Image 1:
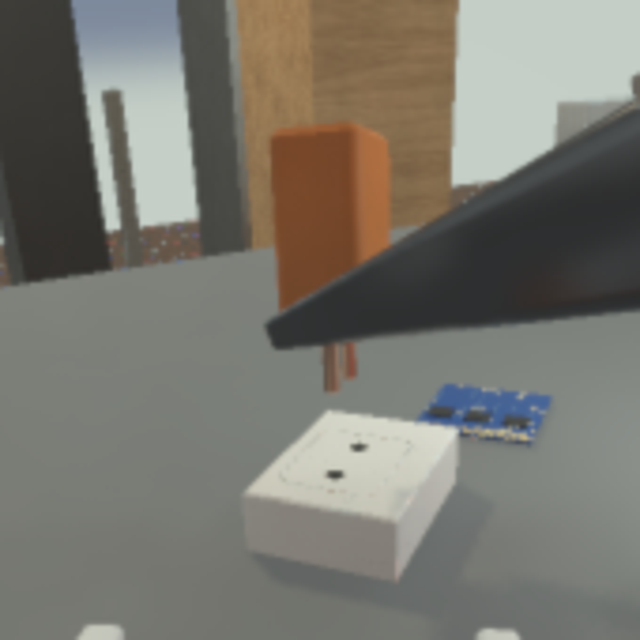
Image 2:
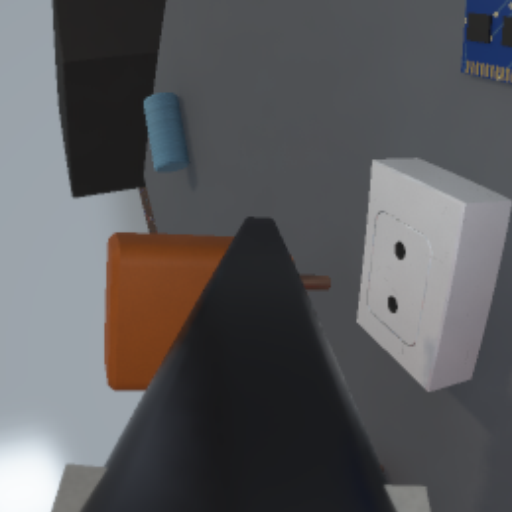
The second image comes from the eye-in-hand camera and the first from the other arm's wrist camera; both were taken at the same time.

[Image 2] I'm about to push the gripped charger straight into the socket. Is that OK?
No. Swing the gripped charger's tail end 11° down in the image, pivoting on its tip. Roll it 8° clockwise, as seen from its tail end. Move the gripped charger 0.66 cm up in the image and 0.25 cm closer to the camera. Then slide it straight in.
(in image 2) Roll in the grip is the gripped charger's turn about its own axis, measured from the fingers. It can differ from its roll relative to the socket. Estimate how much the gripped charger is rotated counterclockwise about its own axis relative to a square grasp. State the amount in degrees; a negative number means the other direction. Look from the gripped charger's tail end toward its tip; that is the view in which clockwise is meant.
+15
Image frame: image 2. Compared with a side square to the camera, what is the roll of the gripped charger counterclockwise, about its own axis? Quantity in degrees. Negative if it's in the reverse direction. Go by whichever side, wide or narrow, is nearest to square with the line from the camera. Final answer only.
-20
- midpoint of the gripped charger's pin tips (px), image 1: x=341, y=384
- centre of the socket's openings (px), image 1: x=347, y=460
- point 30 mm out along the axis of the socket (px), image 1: x=345, y=363
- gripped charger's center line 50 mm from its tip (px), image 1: x=333, y=189
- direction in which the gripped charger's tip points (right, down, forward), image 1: [0.05, 0.95, 0.30]
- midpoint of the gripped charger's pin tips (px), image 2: x=323, y=313
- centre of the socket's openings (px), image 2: x=396, y=278
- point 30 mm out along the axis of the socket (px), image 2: x=312, y=292
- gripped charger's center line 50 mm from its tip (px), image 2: x=155, y=311
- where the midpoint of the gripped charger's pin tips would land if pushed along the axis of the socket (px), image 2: x=395, y=299
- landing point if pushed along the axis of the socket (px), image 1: x=343, y=471
